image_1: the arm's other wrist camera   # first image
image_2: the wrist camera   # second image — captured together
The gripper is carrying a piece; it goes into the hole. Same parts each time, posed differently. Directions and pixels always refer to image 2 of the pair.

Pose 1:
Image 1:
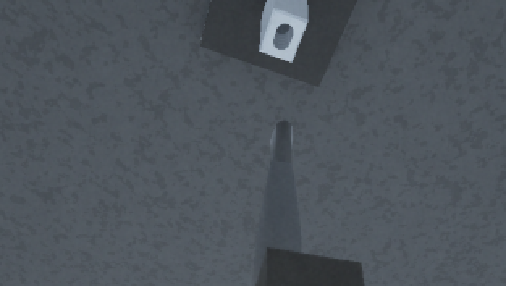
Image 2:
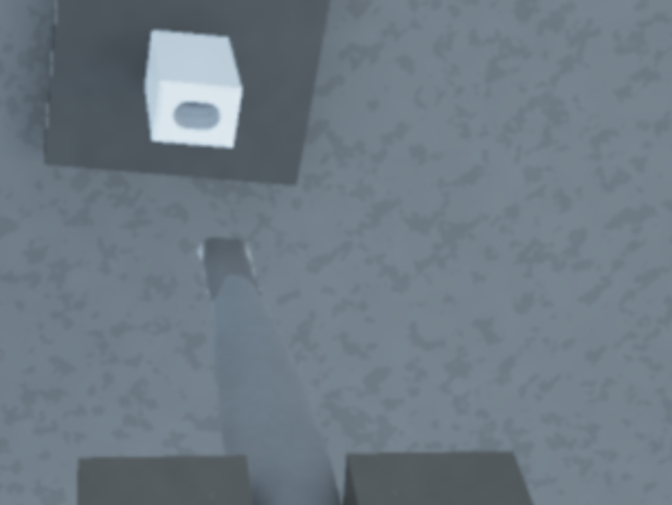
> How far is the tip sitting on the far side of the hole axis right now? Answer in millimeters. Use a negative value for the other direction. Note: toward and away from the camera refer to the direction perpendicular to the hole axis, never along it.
0.0

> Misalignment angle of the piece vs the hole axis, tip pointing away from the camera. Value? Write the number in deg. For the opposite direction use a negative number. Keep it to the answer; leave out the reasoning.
-1

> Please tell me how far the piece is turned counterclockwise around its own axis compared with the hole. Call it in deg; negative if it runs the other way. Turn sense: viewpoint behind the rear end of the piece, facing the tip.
-1

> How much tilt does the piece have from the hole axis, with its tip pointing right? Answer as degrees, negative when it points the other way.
-2
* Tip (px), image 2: (223, 250)

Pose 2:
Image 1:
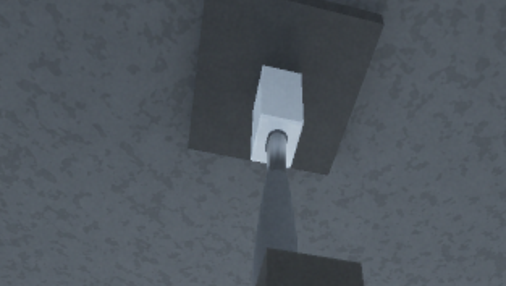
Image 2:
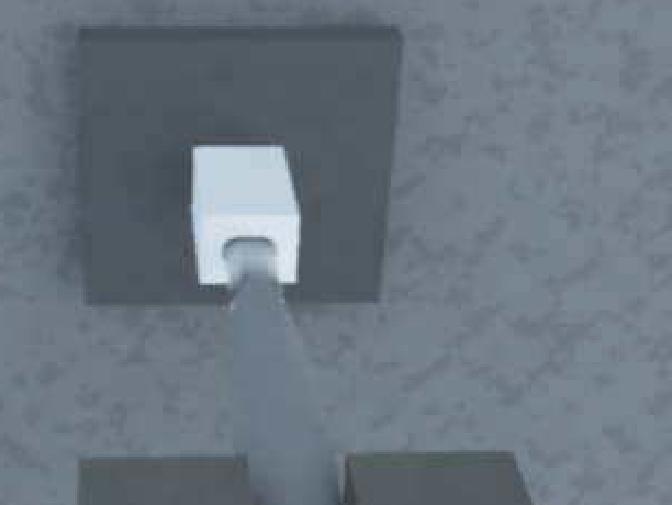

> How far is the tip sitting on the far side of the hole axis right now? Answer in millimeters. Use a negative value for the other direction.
0.0

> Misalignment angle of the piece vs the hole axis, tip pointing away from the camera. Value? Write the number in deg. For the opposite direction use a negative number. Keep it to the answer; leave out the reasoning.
0

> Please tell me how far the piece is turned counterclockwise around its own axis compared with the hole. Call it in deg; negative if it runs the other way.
0

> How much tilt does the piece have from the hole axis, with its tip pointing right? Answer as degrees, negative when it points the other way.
0
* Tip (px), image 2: (249, 253)

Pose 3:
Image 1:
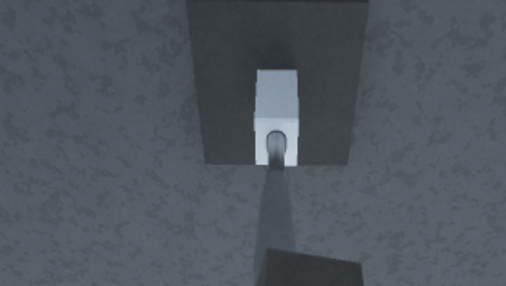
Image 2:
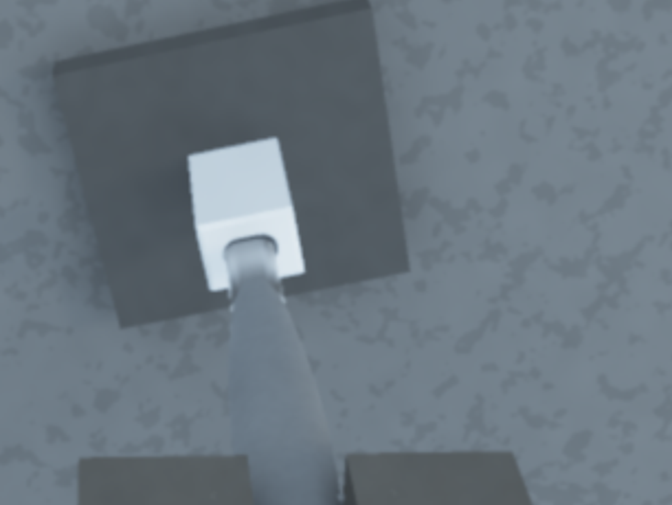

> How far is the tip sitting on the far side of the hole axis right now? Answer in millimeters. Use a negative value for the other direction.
0.0

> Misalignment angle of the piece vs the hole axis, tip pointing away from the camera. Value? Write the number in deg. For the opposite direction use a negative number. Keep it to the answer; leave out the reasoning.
0

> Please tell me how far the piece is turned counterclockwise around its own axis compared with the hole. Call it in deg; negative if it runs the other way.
0

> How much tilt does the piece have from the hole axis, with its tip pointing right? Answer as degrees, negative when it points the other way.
0
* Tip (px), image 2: (249, 253)
